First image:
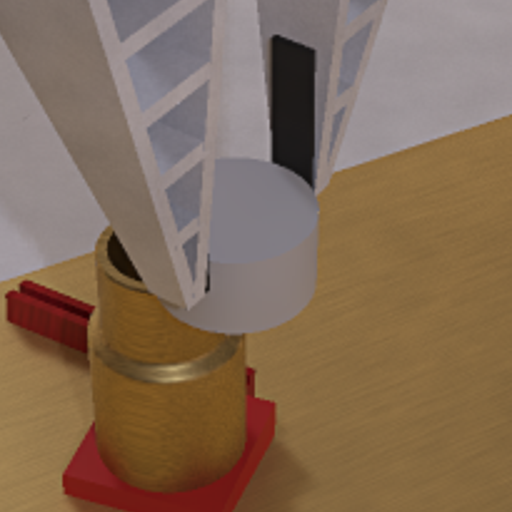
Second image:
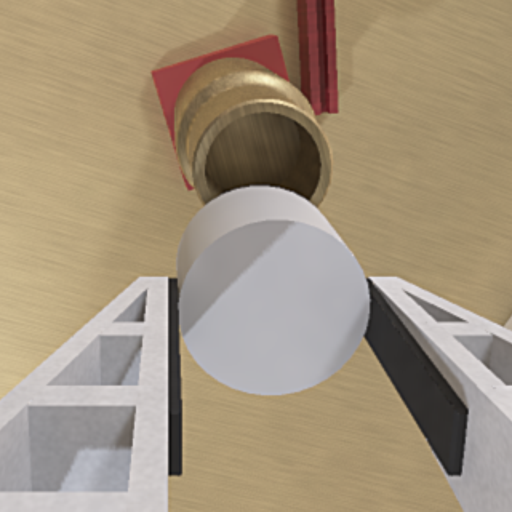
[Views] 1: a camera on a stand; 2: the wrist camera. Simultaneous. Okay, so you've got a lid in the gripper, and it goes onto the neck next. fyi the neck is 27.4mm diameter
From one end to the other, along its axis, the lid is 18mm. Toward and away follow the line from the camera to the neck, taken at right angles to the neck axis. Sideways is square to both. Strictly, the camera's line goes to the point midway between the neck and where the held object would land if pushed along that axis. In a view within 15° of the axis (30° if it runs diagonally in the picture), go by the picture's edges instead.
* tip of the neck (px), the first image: (162, 247)
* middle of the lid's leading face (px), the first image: (234, 279)
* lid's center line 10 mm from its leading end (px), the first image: (234, 240)
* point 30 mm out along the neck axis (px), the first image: (156, 127)
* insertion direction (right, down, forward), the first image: [0.02, 0.72, 0.69]
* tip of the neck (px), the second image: (263, 169)
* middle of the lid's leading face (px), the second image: (257, 263)
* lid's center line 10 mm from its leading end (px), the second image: (265, 287)
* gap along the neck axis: 2 mm
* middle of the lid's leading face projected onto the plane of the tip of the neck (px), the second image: (255, 260)
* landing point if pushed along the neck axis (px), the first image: (234, 285)
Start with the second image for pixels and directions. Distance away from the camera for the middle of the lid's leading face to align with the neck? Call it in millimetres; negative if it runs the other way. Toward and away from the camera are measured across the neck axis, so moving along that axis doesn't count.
-17
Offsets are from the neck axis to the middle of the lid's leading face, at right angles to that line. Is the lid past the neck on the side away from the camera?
Yes
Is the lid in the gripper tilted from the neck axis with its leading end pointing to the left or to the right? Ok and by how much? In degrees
0 degrees
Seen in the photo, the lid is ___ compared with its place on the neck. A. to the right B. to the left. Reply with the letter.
B
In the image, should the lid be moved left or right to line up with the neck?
Right
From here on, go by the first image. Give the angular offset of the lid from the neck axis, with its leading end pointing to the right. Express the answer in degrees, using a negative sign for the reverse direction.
0
